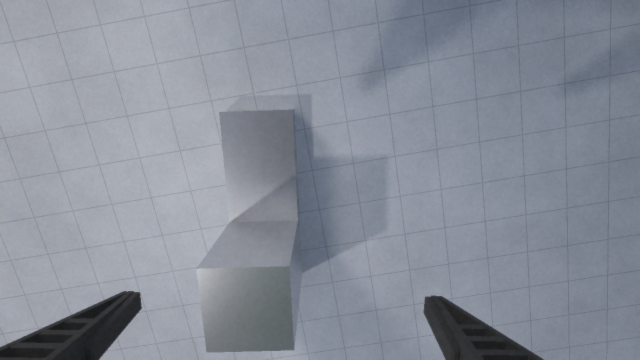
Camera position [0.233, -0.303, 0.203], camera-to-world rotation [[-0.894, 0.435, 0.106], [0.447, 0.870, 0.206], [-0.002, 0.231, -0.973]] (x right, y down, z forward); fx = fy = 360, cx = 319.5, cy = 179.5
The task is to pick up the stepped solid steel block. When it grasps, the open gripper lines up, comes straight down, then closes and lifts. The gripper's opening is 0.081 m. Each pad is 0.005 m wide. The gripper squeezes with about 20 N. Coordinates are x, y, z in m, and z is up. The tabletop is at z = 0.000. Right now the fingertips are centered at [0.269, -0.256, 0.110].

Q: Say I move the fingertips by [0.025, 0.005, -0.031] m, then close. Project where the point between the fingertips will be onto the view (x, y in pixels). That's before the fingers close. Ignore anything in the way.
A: [239, 293]

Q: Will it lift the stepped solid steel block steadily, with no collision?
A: No
